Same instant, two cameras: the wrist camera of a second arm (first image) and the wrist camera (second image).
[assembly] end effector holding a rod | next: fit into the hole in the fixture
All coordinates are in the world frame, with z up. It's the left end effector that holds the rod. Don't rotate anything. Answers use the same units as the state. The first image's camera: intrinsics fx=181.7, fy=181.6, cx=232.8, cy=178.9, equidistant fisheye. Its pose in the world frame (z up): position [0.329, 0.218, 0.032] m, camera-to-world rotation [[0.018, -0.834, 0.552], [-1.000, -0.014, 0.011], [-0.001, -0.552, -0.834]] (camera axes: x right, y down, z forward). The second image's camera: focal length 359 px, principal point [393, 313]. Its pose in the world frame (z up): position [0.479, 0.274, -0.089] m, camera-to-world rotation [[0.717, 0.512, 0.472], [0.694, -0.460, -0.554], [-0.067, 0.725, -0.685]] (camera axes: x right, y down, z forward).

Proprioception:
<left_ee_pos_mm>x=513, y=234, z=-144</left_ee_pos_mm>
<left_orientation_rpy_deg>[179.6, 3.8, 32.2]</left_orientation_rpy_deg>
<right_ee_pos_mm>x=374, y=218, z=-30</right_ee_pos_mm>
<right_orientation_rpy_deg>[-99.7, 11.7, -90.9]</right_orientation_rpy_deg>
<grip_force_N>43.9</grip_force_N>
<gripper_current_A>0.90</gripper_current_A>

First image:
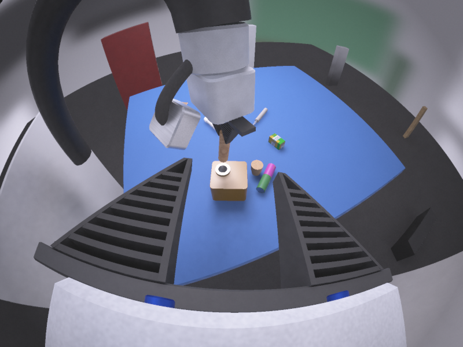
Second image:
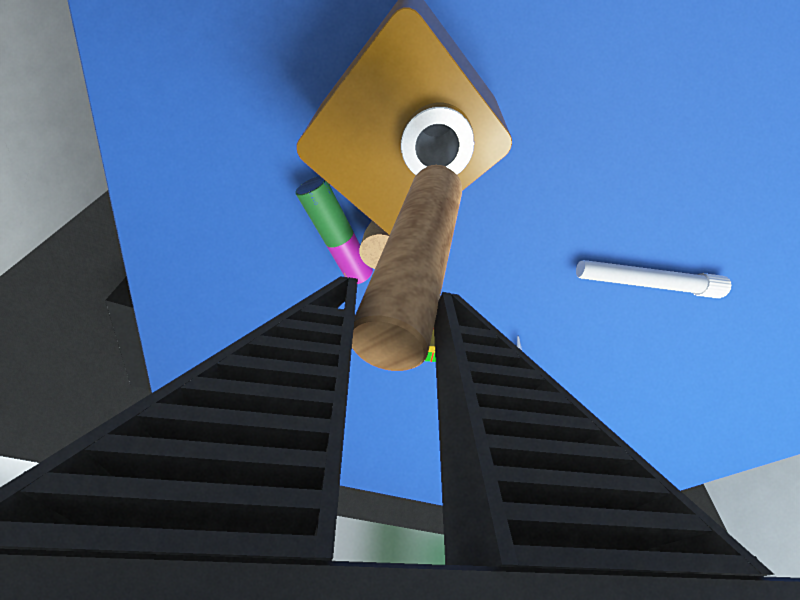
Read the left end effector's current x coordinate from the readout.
513 mm
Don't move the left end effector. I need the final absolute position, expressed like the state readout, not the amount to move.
x=513, y=234, z=-144
